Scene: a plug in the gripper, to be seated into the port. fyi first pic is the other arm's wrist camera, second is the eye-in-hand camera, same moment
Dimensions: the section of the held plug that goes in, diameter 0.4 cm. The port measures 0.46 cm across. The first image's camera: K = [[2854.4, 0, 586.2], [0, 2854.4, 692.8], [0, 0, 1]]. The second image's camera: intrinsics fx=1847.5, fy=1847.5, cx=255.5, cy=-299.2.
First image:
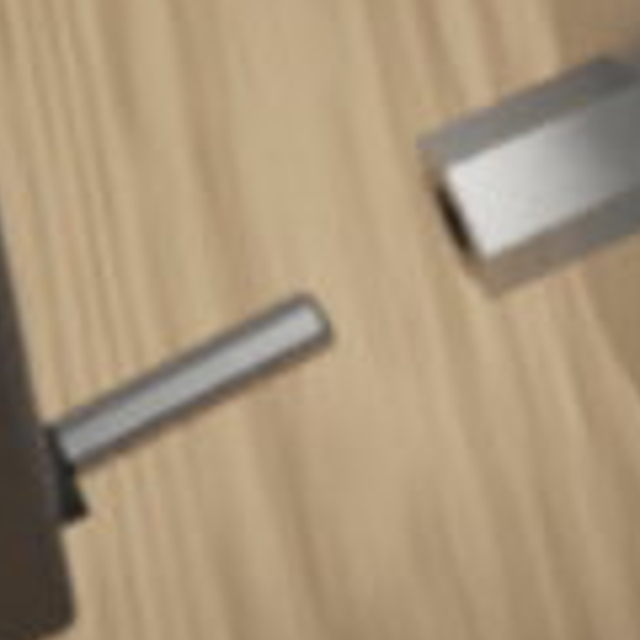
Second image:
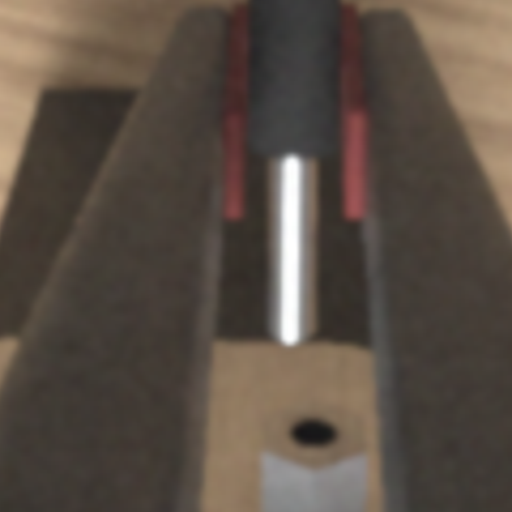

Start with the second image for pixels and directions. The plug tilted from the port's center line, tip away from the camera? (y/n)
no

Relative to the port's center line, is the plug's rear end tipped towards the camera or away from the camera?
away

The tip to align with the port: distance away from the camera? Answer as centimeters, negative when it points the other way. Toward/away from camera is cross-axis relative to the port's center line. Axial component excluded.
-0.02
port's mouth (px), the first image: [453, 220]
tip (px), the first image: [325, 314]
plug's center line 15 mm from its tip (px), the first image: [102, 430]
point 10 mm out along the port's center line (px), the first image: [305, 288]
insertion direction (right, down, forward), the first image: [0.89, -0.44, 0.16]
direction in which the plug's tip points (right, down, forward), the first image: [0.88, -0.47, 0.06]
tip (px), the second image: [291, 336]
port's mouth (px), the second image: [313, 433]
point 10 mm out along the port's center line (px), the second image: [314, 335]
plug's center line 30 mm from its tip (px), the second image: [295, 12]
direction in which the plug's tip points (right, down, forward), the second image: [-0.01, 0.99, 0.12]
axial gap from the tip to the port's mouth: 0.97 cm
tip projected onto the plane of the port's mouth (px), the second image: [290, 432]
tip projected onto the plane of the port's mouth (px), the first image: [469, 248]

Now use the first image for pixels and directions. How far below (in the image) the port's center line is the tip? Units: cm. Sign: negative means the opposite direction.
+0.19
